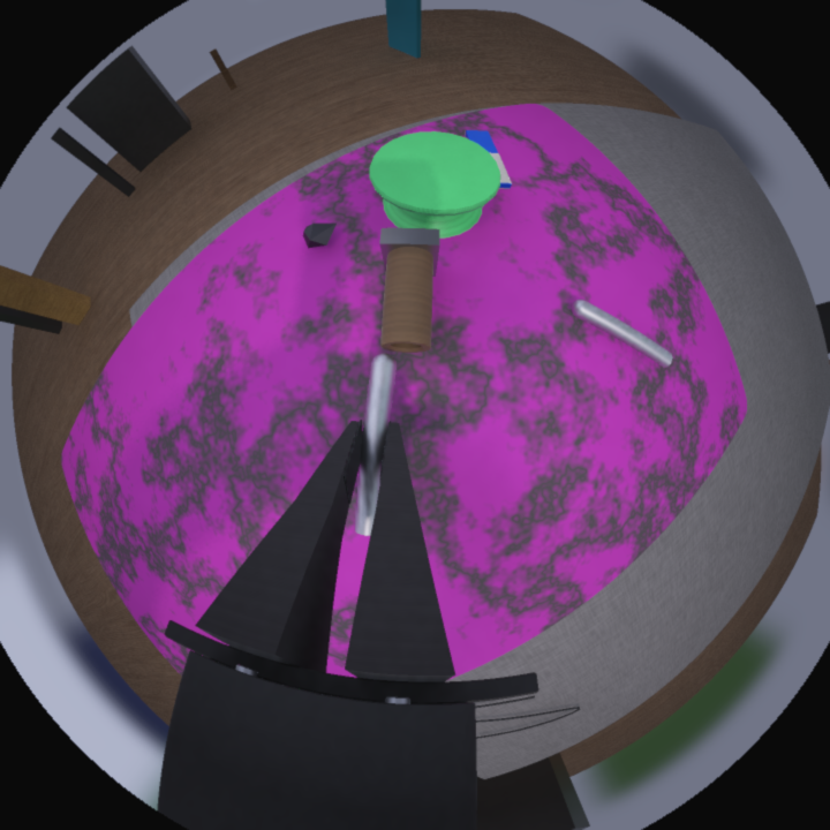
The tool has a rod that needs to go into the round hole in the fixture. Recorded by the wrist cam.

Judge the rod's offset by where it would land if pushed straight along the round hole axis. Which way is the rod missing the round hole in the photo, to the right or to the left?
It's missing it to the left.
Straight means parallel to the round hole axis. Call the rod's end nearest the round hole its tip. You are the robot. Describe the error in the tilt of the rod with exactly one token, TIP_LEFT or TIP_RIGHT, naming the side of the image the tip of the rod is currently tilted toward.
TIP_RIGHT
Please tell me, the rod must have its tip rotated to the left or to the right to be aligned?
To the left.
